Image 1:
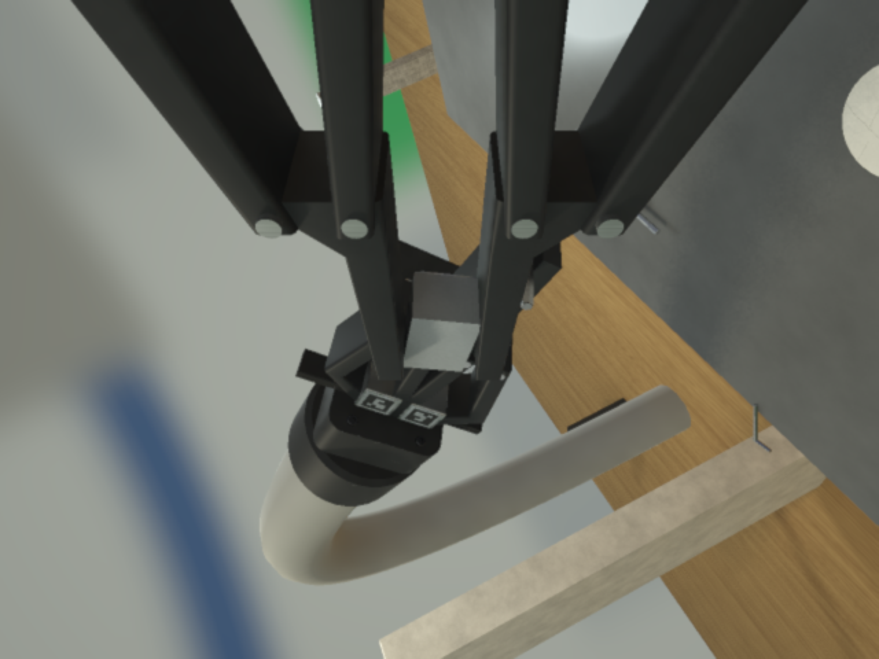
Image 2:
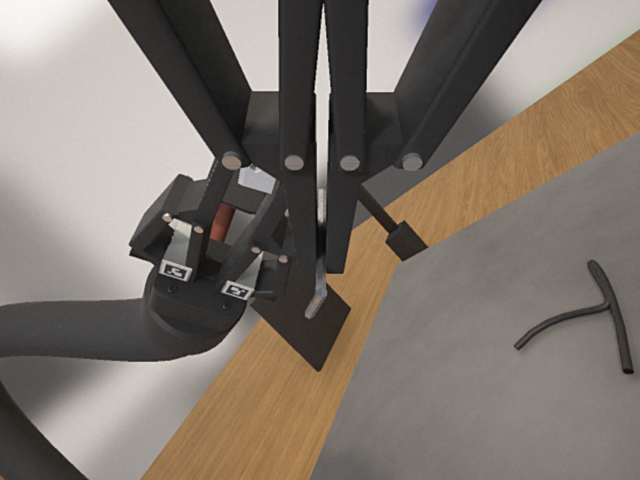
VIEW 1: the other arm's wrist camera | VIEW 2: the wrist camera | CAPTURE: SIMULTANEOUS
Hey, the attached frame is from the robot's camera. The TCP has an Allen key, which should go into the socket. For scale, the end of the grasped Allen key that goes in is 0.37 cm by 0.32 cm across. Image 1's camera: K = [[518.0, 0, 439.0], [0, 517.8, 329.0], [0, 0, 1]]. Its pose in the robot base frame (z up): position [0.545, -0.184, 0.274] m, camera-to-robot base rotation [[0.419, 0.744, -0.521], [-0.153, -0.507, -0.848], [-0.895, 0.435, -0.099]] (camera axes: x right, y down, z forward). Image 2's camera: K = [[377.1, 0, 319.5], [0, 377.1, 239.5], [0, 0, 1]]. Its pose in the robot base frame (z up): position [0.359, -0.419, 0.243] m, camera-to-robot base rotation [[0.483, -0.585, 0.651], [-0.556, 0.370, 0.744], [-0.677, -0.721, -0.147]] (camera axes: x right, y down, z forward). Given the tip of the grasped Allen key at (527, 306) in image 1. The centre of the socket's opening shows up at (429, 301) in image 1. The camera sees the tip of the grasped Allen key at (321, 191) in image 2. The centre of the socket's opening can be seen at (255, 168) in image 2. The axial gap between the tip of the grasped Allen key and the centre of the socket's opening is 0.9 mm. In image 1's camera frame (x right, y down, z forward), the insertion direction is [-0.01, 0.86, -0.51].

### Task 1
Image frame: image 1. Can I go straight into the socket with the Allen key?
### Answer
Not yet. Swing the Allen key's rear end 4.8° to the left and 6.6° toward the viewer, pivoting on its tip. Move the Allen key 28 mm to the left and 6 mm toward the viewer. Then guide it straight in.
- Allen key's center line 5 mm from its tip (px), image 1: (527, 293)
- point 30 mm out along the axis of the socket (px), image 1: (432, 221)
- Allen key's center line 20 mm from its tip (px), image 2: (321, 230)
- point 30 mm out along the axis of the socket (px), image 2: (236, 230)
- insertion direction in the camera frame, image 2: [0.14, -0.84, 0.52]
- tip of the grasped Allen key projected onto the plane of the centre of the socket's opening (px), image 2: (322, 189)
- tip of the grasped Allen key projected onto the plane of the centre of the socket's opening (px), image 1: (527, 309)
